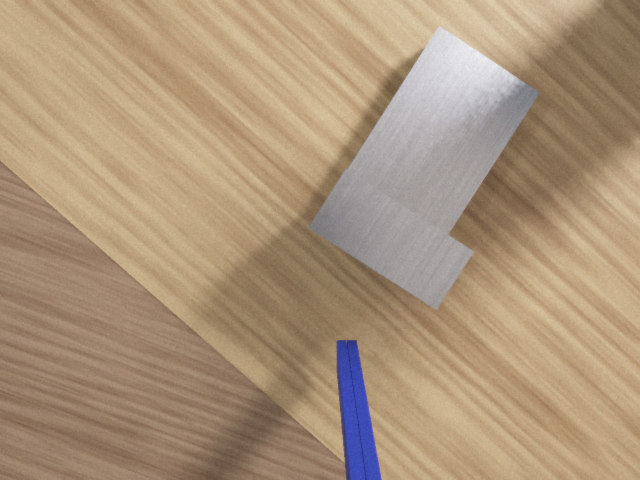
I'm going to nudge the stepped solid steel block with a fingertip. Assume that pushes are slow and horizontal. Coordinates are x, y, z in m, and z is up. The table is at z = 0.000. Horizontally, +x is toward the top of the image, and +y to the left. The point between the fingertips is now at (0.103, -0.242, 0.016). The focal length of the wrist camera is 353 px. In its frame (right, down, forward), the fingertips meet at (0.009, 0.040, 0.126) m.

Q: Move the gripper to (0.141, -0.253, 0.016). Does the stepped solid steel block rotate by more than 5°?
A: No
